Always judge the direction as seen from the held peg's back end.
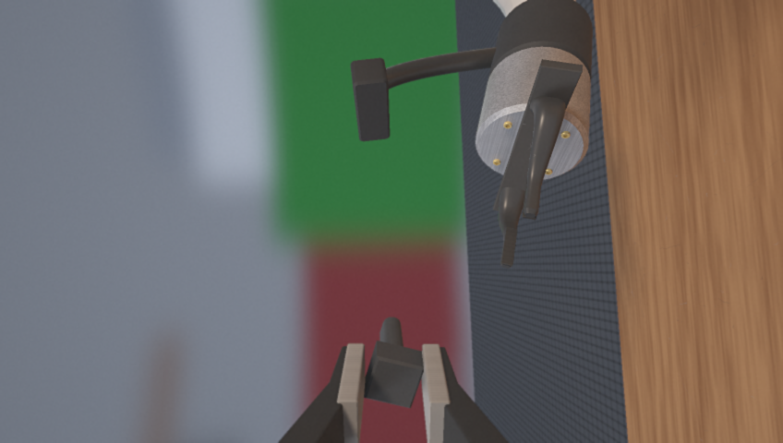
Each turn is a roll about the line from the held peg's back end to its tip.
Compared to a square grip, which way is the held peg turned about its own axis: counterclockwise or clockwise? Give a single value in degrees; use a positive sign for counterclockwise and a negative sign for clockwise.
-16
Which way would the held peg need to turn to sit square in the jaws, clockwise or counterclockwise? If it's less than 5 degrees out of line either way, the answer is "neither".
counterclockwise
